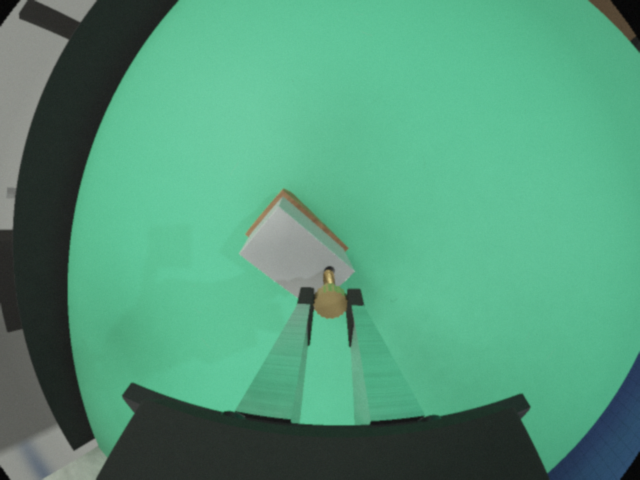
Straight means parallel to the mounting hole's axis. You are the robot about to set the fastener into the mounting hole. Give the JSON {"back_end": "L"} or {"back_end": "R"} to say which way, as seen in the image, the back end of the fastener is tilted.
{"back_end": "L"}
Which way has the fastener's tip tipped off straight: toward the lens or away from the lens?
Away from the lens, by 2°.
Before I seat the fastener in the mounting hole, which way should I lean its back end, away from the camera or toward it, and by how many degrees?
Away from the camera, by 2 degrees.
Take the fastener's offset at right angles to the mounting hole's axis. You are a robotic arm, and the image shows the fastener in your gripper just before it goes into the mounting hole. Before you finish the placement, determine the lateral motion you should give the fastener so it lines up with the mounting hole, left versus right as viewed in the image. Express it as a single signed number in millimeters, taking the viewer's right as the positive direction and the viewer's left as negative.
+1 mm
